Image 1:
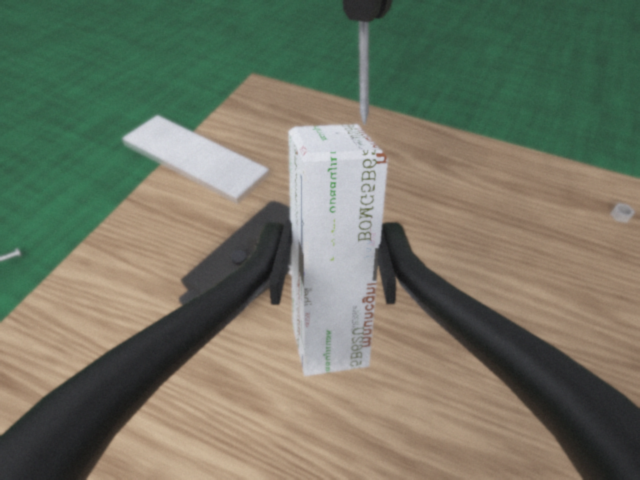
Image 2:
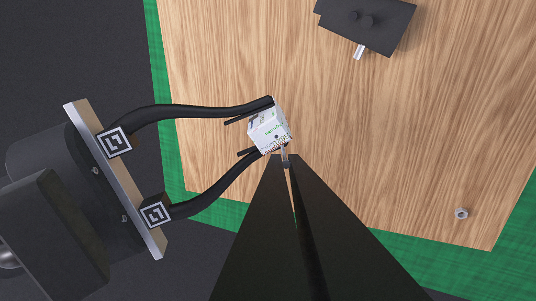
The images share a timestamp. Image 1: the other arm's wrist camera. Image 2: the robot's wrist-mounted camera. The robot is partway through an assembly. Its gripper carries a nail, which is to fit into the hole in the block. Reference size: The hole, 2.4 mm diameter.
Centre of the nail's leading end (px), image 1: (364, 124)
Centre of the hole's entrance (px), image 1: (341, 132)
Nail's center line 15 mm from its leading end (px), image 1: (363, 54)
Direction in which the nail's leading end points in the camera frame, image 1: [0.05, 0.87, 0.49]
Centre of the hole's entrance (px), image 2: (276, 136)
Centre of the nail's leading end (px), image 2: (281, 144)
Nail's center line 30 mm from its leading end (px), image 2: (285, 161)
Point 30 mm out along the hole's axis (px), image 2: (279, 156)
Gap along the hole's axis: 1.5 mm
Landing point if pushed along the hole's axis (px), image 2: (281, 144)
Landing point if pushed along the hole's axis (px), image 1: (364, 131)

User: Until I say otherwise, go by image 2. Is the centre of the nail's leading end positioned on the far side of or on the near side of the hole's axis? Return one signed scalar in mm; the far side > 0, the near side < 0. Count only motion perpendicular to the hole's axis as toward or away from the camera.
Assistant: 5.0

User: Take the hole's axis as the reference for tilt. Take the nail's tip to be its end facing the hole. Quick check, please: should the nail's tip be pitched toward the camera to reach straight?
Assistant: Yes

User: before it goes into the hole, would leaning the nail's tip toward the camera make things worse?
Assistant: no

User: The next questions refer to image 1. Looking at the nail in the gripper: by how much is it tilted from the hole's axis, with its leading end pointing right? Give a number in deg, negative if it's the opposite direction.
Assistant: 4

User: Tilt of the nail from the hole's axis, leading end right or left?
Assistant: Right
